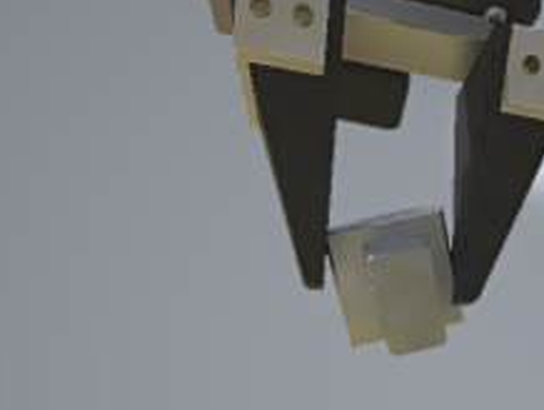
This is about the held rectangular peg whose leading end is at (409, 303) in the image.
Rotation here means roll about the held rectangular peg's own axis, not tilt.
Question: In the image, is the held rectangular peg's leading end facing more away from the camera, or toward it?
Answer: toward

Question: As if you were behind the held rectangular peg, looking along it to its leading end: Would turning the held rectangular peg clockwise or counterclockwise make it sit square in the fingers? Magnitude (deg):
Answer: counterclockwise, 20 degrees
